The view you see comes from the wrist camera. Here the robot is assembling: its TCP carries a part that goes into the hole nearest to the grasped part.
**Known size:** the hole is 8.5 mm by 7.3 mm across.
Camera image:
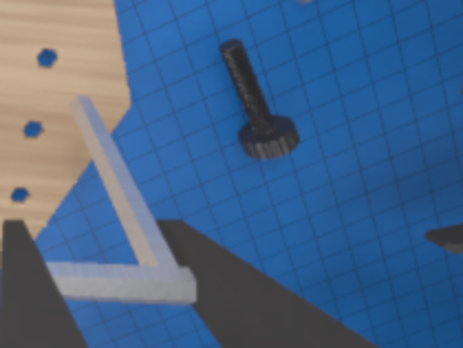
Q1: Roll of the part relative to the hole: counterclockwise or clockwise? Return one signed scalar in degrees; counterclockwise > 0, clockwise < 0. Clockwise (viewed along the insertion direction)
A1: 6
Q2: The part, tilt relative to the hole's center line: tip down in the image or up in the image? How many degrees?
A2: Up, 11 deg
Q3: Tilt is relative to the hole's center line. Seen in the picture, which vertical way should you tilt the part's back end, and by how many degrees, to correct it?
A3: Up, 11°
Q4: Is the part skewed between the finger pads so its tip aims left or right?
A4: Right
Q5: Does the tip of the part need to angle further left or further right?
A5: Further left
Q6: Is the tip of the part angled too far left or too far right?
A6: Too far right
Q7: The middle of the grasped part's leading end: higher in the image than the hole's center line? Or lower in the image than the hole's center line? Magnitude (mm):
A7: Lower, 4.5 mm
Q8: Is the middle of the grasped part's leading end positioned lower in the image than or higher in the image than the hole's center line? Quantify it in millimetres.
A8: Lower, 4.5 mm
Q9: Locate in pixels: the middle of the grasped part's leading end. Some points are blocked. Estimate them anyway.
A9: (80, 104)
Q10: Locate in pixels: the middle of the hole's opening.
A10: (48, 59)
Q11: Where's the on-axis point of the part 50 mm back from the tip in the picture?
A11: (130, 207)
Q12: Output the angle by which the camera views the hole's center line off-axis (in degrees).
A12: 22 deg
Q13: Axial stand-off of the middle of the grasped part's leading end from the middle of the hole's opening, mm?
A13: 39.6 mm
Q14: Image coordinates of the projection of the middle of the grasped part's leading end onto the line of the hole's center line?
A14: (83, 90)
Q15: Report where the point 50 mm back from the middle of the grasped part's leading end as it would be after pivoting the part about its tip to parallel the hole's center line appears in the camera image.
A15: (152, 174)
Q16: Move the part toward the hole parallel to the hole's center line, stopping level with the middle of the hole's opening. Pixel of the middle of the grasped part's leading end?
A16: (45, 70)
